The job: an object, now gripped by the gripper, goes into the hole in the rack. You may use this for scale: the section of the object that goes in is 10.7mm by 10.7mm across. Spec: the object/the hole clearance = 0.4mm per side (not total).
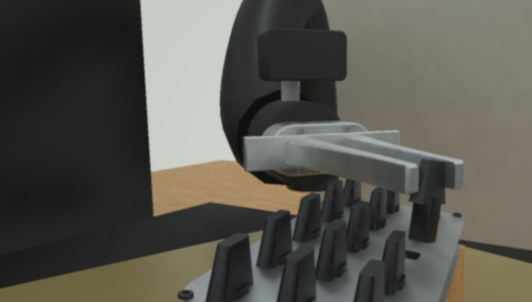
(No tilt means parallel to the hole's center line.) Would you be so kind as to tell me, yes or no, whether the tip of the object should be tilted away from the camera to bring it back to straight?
Yes
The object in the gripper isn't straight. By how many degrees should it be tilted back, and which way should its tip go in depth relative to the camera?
9°, tip away from the camera
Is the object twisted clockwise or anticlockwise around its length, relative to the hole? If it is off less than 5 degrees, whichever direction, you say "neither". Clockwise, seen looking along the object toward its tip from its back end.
Clockwise
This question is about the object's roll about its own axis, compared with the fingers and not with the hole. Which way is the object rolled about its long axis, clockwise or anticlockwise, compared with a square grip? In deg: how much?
Anticlockwise, 25 degrees
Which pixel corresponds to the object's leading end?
(421, 240)
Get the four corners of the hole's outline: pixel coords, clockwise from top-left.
(398, 248), (421, 253), (417, 260), (393, 255)
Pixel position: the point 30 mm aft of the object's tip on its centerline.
(430, 178)
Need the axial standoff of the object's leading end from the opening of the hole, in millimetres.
8.0 mm
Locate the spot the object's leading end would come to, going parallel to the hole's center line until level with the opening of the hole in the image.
(419, 256)
